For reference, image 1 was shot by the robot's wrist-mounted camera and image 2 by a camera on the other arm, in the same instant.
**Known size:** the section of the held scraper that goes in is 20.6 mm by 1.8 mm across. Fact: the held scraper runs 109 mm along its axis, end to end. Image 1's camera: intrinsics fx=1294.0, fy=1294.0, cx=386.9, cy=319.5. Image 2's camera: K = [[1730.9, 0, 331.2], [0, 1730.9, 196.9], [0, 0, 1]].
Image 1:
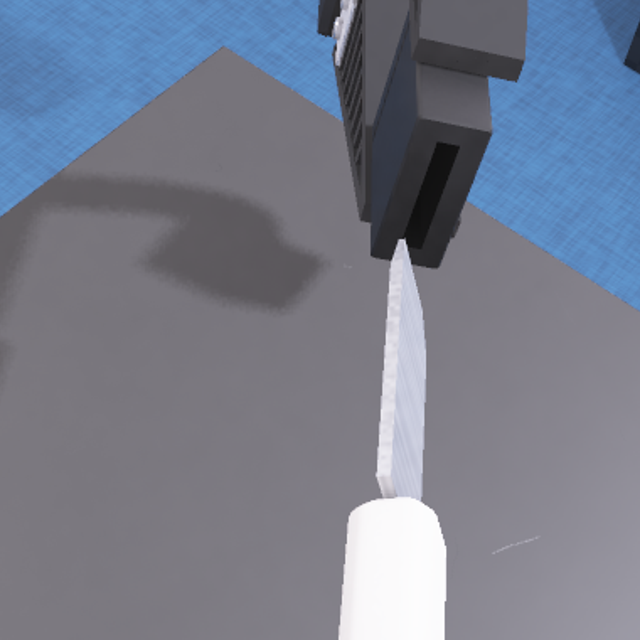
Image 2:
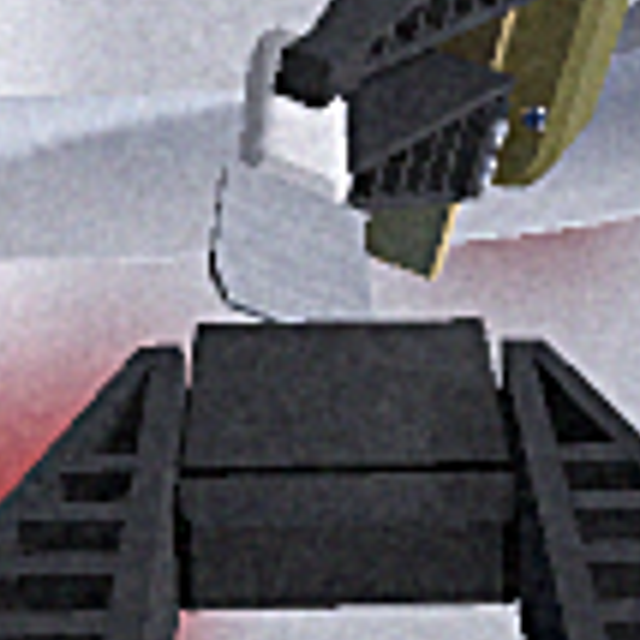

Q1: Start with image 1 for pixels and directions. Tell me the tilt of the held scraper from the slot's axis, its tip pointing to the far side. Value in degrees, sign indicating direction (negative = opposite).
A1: 1
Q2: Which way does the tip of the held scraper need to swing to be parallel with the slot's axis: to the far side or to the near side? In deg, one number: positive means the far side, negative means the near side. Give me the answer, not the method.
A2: -1
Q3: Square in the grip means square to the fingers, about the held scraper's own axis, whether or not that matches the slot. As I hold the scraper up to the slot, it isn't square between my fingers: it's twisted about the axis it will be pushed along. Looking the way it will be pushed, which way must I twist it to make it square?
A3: Clockwise
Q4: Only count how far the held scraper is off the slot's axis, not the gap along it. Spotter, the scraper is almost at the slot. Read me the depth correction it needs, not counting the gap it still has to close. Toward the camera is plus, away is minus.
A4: +5 mm
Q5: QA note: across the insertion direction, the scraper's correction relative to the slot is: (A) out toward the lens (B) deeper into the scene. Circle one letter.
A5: A
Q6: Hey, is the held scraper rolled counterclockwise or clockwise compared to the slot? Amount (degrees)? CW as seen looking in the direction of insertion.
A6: 25° counterclockwise
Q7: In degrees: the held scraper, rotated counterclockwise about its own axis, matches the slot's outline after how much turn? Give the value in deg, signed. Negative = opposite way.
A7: -25
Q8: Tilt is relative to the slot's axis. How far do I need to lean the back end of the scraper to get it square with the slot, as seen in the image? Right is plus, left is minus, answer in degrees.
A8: 3°
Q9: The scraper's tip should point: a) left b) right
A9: a
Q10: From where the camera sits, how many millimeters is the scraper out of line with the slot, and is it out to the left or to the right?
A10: 3 mm, to the left
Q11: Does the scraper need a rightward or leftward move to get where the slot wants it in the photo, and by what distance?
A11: Rightward, 3 mm
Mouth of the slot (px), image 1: (428, 197)
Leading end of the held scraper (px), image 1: (410, 276)
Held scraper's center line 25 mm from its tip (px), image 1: (404, 400)
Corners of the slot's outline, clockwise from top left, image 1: (437, 141), (460, 146), (421, 249), (399, 245)
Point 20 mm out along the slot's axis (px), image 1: (431, 287)
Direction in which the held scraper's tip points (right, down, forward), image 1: [0.05, -0.72, 0.69]
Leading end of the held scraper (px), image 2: (291, 328)
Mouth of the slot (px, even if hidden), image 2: (340, 368)
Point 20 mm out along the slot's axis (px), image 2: (336, 286)
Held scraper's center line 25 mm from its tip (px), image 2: (291, 246)
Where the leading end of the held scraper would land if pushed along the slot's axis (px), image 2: (290, 383)
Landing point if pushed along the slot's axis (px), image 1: (410, 220)
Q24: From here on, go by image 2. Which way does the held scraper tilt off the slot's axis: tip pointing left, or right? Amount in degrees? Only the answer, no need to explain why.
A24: 0°
